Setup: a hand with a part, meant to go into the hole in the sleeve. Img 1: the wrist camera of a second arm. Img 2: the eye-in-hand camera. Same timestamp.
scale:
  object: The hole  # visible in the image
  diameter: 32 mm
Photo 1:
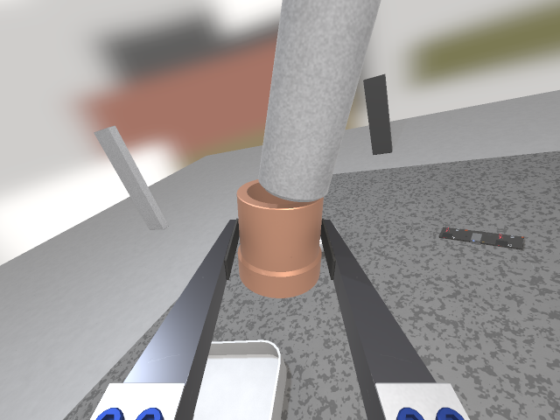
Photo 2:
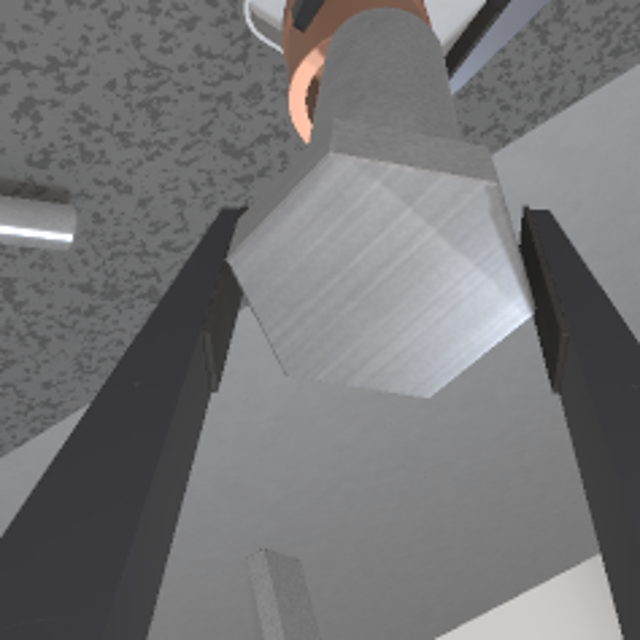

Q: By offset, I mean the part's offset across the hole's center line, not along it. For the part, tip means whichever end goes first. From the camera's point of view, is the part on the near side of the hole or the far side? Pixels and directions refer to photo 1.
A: The near side.
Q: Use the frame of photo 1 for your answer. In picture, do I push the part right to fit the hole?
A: No
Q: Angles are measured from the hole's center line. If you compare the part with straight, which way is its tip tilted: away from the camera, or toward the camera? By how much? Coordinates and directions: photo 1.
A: Away from the camera, 3 degrees
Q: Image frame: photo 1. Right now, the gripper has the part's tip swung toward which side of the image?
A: Left
